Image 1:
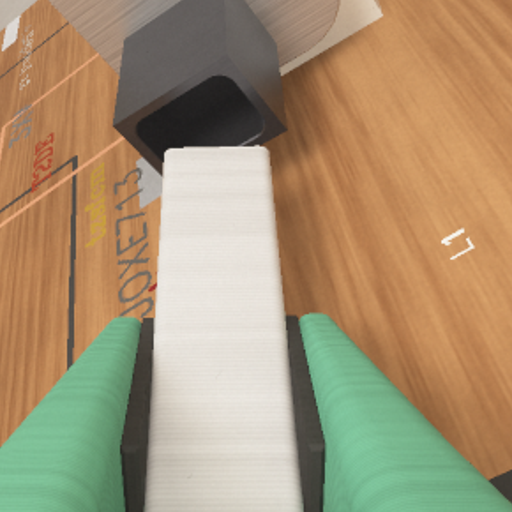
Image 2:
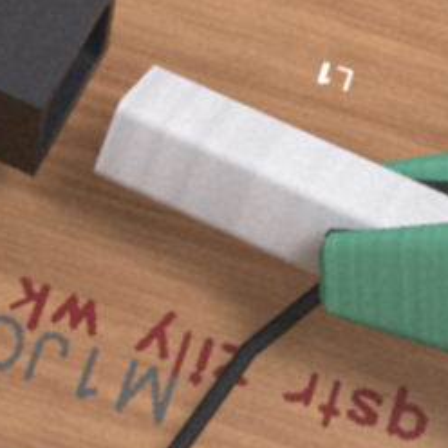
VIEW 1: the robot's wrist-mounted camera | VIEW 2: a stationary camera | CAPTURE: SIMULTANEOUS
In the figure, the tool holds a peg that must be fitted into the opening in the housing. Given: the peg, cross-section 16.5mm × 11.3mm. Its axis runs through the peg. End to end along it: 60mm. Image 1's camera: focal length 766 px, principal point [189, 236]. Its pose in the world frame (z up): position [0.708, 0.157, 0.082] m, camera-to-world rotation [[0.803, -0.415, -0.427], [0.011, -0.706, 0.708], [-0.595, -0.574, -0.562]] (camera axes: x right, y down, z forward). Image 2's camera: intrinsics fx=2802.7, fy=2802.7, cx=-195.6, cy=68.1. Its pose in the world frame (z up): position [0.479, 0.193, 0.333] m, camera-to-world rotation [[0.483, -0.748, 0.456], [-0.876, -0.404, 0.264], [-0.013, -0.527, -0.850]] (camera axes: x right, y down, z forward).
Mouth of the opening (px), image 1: [200, 128]
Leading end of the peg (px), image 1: [216, 174]
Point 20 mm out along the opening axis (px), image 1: [199, 211]
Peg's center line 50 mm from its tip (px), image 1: [222, 459]
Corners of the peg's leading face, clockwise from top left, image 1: [163, 148], [269, 145], [267, 199], [167, 202]
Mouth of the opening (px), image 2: [76, 77]
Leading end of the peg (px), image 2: [125, 118]
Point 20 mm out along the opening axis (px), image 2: [215, 140]
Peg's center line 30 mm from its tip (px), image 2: [335, 214]
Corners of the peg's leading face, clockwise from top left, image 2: [157, 61], [130, 133], [91, 176], [118, 102]
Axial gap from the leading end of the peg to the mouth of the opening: 7.5 mm
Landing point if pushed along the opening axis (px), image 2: [74, 95]
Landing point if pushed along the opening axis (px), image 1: [216, 146]

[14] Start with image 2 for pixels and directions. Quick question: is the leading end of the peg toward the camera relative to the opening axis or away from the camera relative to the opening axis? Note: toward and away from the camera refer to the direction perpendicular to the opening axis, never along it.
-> Away

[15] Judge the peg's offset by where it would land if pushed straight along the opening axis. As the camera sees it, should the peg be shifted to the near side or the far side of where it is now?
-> the near side

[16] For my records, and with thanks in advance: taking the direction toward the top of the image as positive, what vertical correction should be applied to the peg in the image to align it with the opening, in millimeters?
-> +2.3 mm

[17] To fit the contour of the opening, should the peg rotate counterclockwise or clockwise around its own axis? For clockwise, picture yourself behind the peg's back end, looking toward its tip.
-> Counterclockwise

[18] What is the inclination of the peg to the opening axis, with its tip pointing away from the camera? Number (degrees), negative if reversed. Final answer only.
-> 0

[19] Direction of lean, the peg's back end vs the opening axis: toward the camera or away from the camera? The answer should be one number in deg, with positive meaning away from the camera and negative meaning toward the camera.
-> 0

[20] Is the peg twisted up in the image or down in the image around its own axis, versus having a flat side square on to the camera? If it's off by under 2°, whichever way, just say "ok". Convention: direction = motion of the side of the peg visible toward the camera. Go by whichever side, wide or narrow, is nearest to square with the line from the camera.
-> Down

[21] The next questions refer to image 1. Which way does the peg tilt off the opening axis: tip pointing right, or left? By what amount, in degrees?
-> 0°

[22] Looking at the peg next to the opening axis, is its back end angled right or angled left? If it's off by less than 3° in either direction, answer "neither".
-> neither
